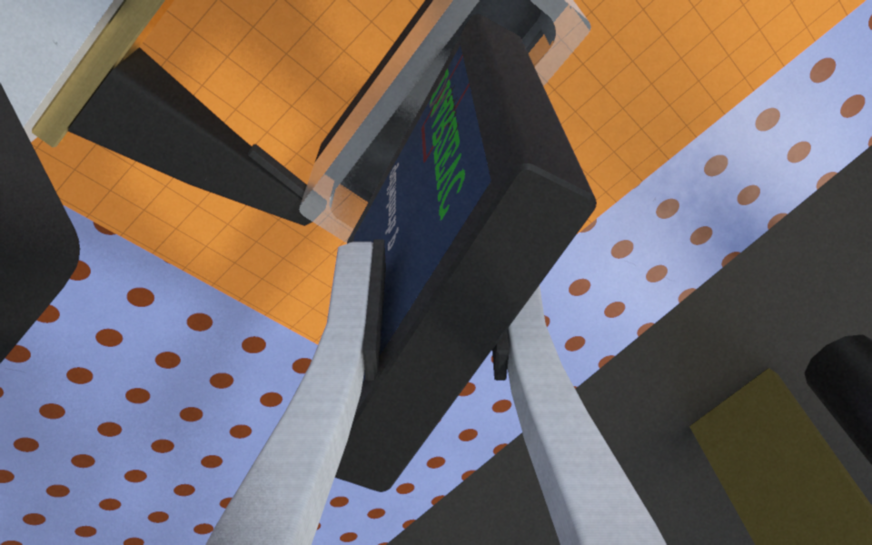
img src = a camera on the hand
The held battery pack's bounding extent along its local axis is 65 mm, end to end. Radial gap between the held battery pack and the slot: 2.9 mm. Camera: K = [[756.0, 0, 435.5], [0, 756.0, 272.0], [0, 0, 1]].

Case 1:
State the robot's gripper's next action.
Roll the held battery pack 9 deg clockwise, as seen from its back end. Shift the held battery pack 2.1 mm closer to the camera. Then slide it straight in.

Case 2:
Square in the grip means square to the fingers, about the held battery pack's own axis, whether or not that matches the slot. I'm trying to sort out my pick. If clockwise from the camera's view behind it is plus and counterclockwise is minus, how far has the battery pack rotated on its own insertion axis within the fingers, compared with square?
29°

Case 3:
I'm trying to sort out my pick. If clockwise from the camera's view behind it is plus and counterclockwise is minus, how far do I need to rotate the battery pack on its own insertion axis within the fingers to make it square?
-29°
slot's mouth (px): [435, 124]
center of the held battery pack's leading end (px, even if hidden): [428, 149]
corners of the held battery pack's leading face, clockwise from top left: [474, 14], [521, 39], [389, 261], [347, 243]
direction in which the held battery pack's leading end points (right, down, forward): [-0.04, -0.55, 0.84]
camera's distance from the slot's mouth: 16.3 cm
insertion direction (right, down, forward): [-0.01, -0.52, 0.85]
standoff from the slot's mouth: 8.3 mm
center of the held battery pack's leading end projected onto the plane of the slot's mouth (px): [428, 134]
